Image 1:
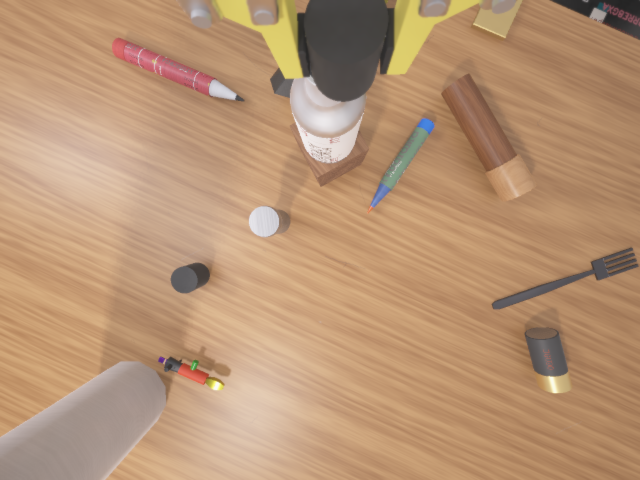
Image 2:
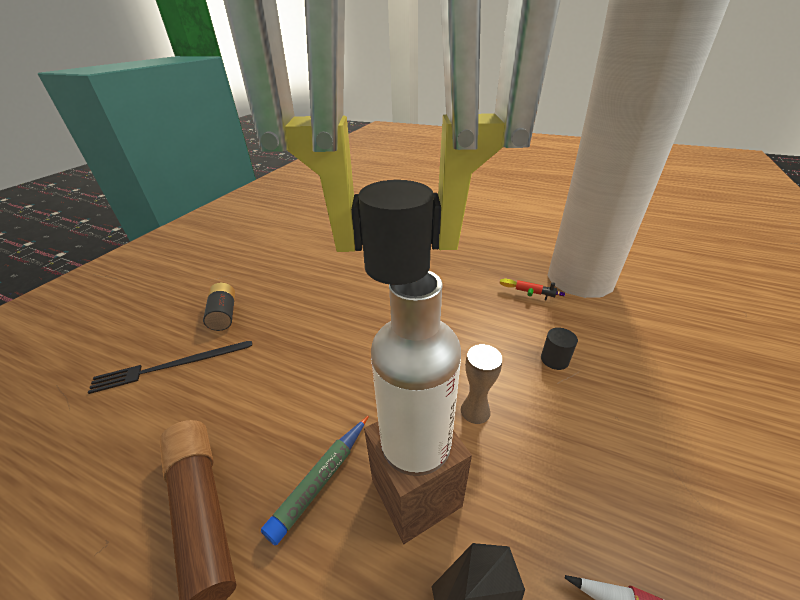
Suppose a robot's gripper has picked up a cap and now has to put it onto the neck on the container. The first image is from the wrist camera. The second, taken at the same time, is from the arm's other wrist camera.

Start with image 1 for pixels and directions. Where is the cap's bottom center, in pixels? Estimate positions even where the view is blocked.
[343, 69]
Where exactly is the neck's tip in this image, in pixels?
[326, 62]
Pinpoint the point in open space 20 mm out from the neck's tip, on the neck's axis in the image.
[325, 30]
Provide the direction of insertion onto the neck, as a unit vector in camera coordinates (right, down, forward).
[0.04, -0.06, 1.00]
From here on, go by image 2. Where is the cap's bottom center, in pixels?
[397, 266]
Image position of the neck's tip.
[415, 282]
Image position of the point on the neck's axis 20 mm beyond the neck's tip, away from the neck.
[415, 234]
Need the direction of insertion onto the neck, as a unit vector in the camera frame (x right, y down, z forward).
[0.03, 0.78, 0.62]
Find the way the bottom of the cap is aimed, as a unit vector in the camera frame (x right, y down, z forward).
[0.01, 0.78, 0.62]
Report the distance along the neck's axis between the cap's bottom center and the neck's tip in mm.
4.3 mm
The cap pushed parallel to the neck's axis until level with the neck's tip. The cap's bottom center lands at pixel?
[397, 275]
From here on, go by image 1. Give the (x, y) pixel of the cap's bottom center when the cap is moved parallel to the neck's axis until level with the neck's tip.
[343, 74]
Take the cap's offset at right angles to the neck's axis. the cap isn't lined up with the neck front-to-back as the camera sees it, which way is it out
forward, toward the camera
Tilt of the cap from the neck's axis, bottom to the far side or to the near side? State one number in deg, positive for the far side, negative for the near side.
0
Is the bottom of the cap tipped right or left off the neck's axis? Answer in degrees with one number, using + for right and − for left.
1
